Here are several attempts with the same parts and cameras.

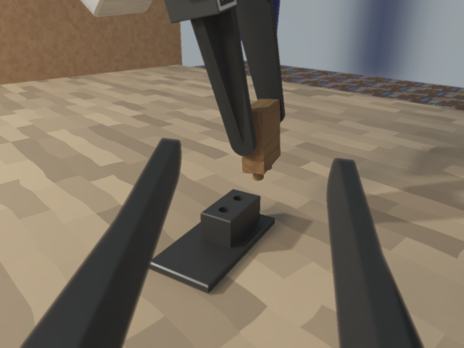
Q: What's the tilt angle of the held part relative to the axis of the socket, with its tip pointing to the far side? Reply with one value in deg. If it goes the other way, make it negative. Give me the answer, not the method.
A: -1
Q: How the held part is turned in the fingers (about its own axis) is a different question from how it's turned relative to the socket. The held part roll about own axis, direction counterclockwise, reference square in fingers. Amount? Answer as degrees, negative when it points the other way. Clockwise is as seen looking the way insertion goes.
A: 8
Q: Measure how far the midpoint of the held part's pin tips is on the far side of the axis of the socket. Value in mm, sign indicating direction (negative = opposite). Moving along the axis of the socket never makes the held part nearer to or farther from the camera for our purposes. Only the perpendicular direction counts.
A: 18.2
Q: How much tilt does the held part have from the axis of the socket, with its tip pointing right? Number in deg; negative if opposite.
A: 3
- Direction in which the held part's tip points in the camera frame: [0.06, 0.92, 0.38]

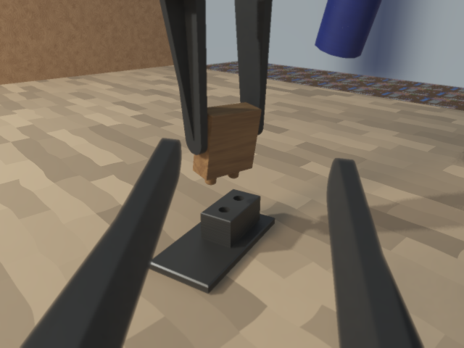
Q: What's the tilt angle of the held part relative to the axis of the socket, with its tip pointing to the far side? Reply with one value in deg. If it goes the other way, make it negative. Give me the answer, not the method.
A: 4
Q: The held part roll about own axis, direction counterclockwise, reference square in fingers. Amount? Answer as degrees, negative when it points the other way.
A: -1
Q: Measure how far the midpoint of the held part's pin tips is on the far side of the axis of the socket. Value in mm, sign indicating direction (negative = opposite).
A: 3.6
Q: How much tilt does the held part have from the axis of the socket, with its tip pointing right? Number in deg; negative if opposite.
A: -7
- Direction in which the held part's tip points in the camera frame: [-0.11, 0.88, 0.46]

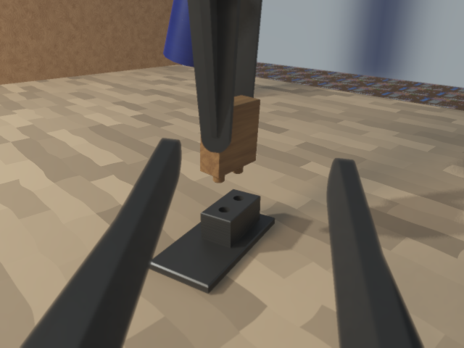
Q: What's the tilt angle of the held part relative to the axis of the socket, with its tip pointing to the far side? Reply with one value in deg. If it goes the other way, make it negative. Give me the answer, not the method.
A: 1
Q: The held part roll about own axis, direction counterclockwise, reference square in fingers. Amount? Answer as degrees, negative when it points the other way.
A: -22
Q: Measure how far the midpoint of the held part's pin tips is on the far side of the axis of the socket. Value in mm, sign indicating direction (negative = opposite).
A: -0.1
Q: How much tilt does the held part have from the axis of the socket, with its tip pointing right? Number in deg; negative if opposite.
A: -3
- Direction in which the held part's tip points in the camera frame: [-0.04, 0.91, 0.42]

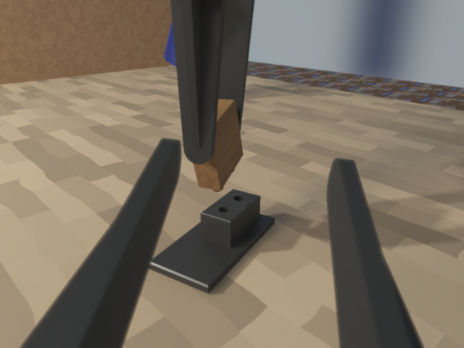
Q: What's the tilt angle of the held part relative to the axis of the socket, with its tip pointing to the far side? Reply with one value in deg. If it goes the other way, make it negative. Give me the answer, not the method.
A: 15
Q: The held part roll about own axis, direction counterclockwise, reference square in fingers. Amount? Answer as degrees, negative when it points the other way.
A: -5
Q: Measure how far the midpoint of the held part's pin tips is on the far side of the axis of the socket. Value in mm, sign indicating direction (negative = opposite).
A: 2.1
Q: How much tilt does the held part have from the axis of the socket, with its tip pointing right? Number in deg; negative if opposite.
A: 8
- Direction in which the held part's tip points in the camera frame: [0.15, 0.78, 0.61]

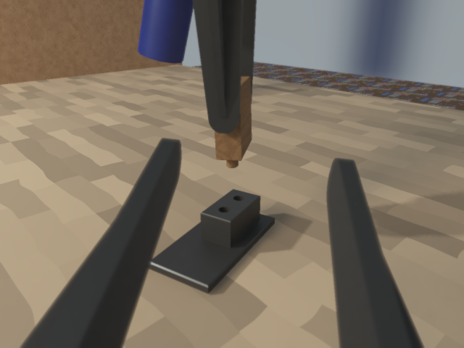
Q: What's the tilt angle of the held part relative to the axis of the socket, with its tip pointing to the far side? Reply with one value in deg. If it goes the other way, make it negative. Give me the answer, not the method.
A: 0
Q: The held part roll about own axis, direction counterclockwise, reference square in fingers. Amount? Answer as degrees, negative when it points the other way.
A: 0
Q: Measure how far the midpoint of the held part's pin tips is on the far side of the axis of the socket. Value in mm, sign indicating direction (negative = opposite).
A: -1.9
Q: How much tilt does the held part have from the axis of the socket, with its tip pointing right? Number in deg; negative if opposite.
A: 2
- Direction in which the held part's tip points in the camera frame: [0.04, 0.92, 0.39]
